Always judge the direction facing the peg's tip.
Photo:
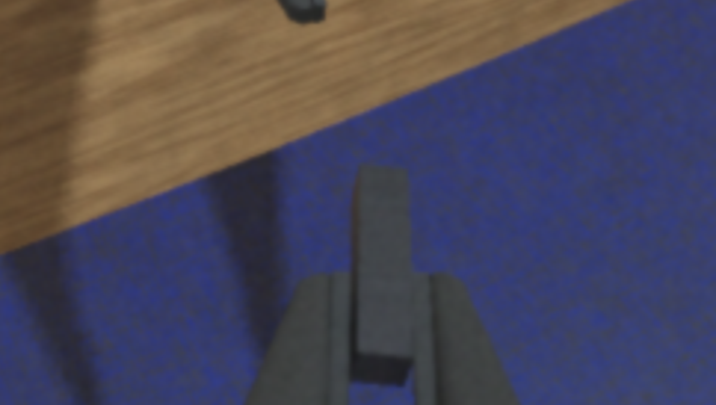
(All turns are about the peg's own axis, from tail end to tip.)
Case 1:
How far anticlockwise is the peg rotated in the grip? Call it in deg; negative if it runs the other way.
+10
